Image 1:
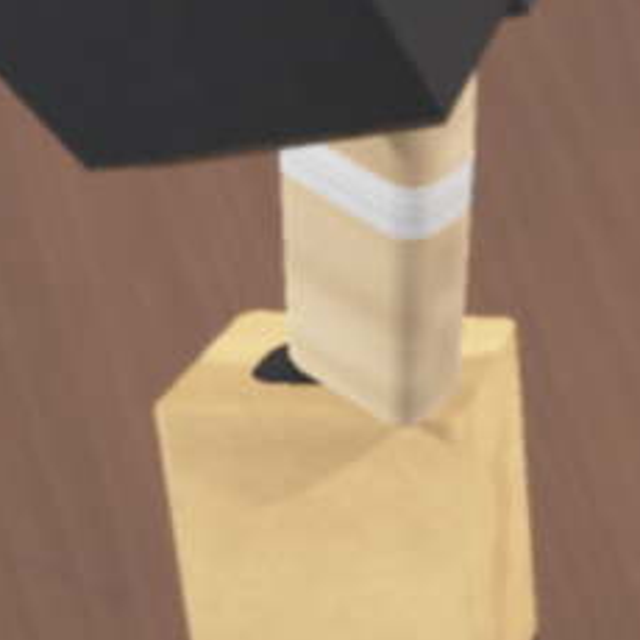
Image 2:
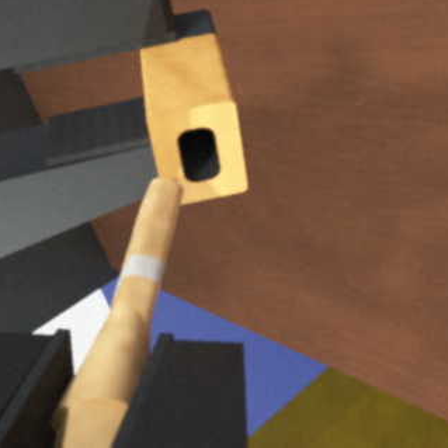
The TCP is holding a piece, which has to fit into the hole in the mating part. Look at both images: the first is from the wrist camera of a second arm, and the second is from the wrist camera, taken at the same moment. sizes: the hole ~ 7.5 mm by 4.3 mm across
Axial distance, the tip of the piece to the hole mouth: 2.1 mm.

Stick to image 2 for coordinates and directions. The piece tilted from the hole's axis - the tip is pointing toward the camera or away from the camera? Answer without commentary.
Toward
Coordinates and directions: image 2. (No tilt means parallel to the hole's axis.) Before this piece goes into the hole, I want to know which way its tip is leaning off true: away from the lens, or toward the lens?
Toward the lens
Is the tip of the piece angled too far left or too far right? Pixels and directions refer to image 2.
Too far right
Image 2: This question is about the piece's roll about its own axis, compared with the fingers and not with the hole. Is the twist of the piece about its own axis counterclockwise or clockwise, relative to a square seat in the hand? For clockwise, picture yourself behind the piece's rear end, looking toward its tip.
Clockwise
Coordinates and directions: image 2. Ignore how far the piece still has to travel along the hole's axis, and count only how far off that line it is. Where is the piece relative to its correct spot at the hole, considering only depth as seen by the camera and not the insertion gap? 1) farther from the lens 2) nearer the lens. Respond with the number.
1
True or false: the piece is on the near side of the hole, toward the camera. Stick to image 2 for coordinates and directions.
False
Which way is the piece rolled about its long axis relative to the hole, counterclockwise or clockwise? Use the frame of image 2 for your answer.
Clockwise
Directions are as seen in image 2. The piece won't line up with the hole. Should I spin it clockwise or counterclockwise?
Spin it 25.5° counterclockwise.
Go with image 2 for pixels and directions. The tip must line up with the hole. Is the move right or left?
Right
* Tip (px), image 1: [374, 371]
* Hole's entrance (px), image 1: [344, 362]
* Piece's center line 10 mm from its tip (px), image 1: [375, 182]
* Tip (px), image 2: [162, 197]
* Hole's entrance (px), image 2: [199, 155]
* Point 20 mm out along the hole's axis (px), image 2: [221, 278]
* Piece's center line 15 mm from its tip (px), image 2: [129, 317]
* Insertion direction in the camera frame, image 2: [-0.27, -0.49, 0.83]
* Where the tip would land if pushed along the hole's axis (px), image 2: [161, 185]
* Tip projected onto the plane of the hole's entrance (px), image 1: [379, 418]
